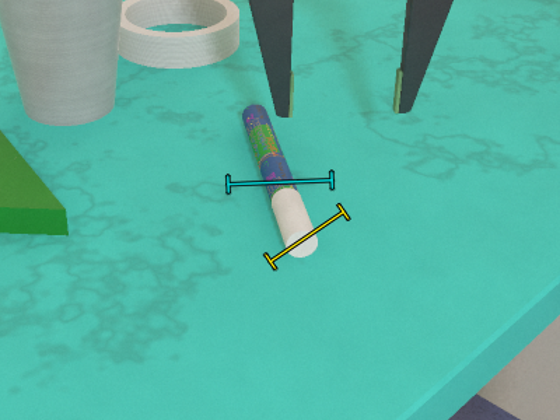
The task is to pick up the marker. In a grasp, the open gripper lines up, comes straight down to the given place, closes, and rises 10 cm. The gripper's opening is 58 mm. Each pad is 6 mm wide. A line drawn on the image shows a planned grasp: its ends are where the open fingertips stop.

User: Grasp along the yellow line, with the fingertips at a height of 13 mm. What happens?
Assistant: It slips out as the fingers close.
